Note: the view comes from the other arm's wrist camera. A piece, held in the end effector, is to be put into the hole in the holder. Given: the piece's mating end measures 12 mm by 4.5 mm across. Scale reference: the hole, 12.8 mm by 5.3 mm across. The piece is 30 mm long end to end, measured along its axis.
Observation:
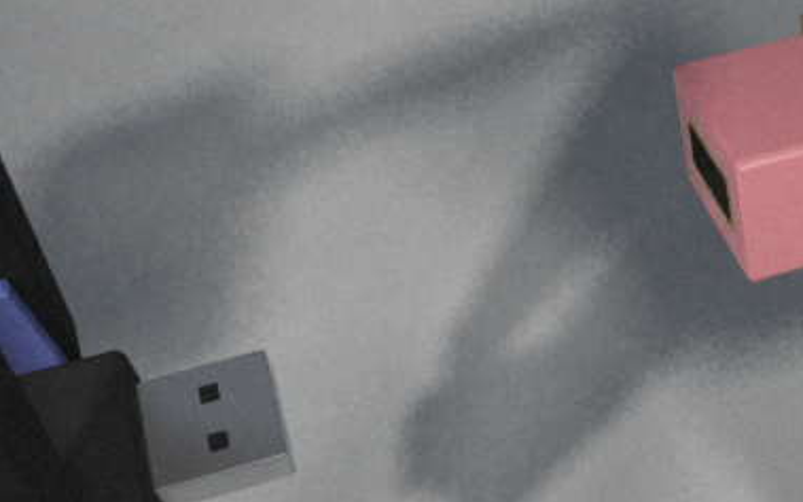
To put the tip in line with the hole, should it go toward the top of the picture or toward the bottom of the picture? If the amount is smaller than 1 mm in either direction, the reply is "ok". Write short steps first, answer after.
Tip at (280, 411), hole at (709, 172)
Gap along the axis ≈ 44.5 mm
Pushed straight in, it lands at (722, 287)
Its miss has a component of 114.0 px toward the bottom of the picture
Scale that way ≈ 10.0 px/mm
Offset = 114.0 / 10.0 = 11.4 mm
So: up

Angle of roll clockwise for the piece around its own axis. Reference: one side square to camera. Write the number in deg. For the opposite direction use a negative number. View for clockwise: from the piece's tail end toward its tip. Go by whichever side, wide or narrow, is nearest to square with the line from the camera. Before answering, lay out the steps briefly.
Across its tip, its midline runs from (269, 358) to (292, 465)
Square to the camera, that would run from (264, 350) to (297, 471)
So it's rolled about 30° counterclockwise
So: -30

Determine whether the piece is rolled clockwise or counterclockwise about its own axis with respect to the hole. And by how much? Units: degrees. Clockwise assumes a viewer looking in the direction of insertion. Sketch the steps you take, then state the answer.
Across its tip, its midline runs from (269, 358) to (292, 465)
Matched to the hole, that would run from (275, 374) to (286, 449)
So it's rolled about 24° clockwise
So: clockwise, 24°

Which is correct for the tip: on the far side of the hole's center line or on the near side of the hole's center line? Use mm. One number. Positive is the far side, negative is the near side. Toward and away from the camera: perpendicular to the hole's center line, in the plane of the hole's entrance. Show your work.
Tip at (280, 411), hole at (709, 172)
Gap along the axis ≈ 44.5 mm
Pushed straight in, it lands at (722, 287)
Its miss has a component of 18.0 px to the far side
Scale that way ≈ 1.85 px/mm
Offset = 18.0 / 1.85 = 9.7 mm
So: 9.7

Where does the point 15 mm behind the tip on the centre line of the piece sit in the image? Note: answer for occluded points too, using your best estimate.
(117, 456)

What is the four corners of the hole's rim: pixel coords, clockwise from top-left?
(687, 118), (726, 181), (732, 227), (694, 163)

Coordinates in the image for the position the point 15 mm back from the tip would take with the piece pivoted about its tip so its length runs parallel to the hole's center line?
(117, 457)

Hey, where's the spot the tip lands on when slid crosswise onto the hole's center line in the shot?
(239, 295)

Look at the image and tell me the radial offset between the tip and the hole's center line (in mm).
15.0 mm

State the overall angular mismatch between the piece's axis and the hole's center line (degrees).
1°
